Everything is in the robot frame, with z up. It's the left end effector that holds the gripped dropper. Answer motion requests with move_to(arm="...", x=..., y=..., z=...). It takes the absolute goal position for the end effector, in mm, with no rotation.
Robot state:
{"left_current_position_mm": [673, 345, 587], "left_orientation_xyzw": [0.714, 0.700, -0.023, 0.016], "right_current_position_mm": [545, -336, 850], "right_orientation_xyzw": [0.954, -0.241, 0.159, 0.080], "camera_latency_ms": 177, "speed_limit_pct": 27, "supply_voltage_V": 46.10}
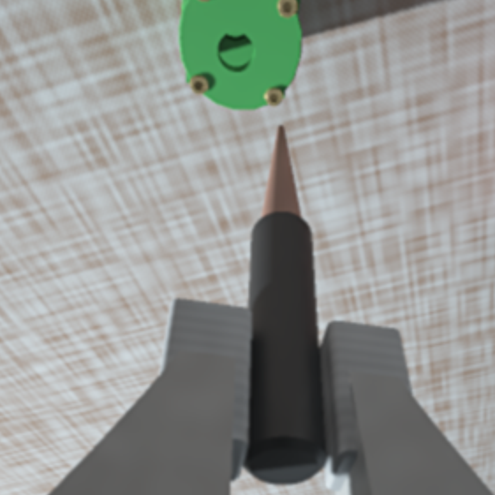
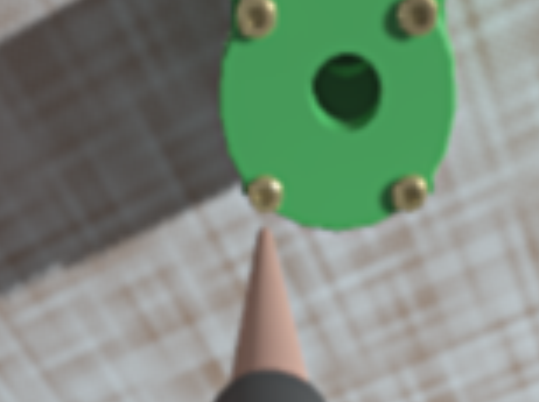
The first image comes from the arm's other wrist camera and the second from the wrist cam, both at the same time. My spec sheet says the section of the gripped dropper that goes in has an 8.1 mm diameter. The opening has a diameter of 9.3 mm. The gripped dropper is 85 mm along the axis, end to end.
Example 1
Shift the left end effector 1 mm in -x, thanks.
move_to(arm="left", x=672, y=345, z=587)
